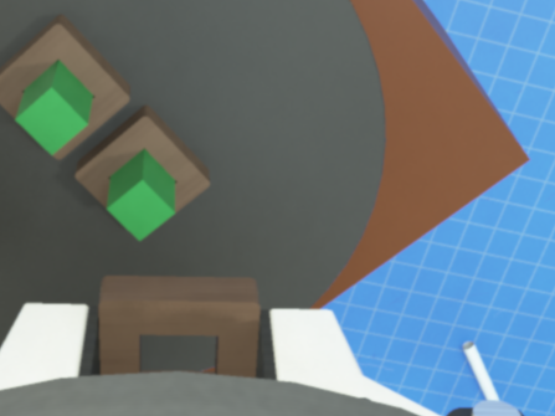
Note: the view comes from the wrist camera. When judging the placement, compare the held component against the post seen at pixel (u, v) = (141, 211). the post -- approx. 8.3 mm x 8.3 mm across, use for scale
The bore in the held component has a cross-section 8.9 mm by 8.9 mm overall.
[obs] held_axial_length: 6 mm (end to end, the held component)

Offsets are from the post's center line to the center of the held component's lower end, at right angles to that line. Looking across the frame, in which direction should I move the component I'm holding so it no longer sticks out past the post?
To the left.

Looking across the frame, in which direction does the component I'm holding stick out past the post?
To the right.

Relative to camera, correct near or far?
Far

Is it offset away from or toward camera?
Toward

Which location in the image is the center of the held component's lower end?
(178, 340)

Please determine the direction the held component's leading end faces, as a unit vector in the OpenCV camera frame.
[-0.05, -0.56, 0.83]

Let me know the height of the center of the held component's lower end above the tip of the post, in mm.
61.0

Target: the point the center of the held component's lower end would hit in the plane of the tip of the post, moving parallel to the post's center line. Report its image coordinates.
(177, 137)

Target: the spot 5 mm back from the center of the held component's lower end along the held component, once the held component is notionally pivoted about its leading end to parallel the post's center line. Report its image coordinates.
(178, 364)
